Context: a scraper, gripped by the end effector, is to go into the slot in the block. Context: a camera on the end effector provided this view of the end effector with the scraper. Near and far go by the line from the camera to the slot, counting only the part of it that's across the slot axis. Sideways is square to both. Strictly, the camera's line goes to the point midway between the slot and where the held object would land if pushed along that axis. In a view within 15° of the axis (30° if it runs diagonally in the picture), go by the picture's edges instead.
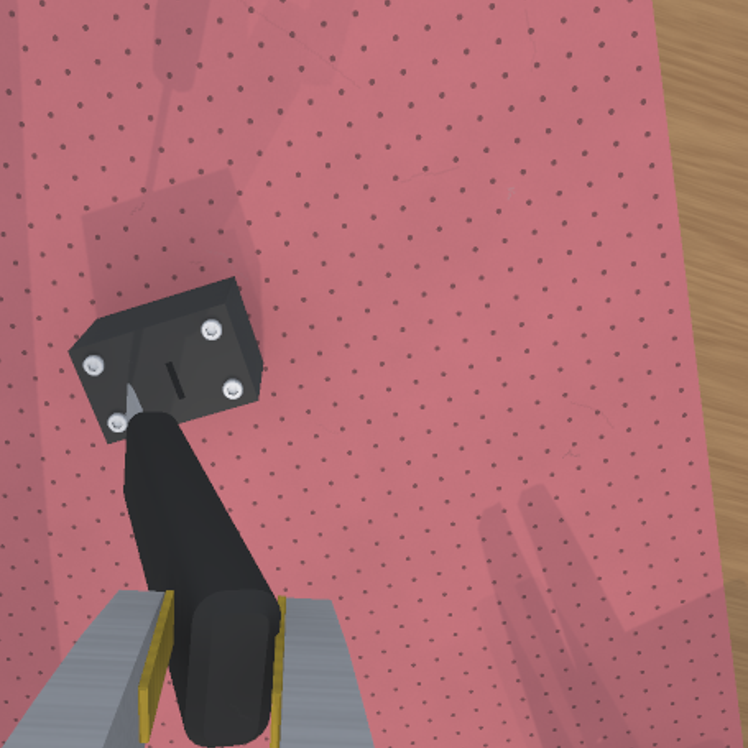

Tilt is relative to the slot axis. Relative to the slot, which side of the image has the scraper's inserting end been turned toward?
Left

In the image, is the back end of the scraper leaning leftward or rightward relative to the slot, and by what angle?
Rightward, 12°

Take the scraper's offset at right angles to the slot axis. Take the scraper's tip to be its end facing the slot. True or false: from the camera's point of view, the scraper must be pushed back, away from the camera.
False

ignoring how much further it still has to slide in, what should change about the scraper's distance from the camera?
make it closer

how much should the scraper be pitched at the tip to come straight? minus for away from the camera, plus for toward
+13°

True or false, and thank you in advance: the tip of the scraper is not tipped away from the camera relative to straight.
False

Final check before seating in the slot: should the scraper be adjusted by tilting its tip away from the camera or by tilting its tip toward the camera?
It should be adjusted by tilting its tip 13° toward the camera.

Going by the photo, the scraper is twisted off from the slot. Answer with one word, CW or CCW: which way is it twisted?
CW

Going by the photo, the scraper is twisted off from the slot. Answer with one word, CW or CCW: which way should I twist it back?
CCW

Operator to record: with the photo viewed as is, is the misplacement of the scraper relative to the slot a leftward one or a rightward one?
Leftward

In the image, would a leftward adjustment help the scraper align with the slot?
No
